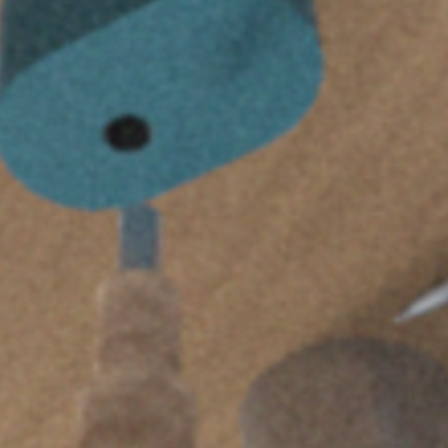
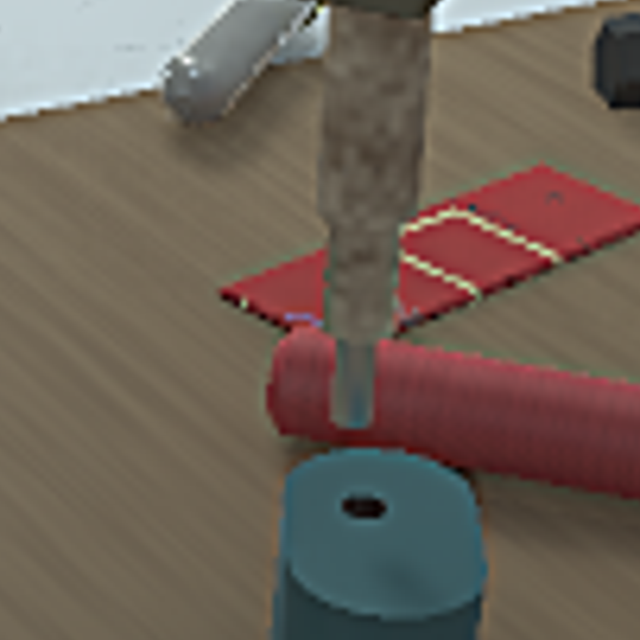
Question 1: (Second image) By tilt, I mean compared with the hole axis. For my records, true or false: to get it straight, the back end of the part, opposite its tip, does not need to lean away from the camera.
True
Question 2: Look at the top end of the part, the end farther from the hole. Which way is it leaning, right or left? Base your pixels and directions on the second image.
Left
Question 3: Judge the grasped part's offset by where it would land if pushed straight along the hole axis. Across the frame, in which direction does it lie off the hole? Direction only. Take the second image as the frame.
left
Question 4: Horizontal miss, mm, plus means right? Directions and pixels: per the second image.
-2.2 mm
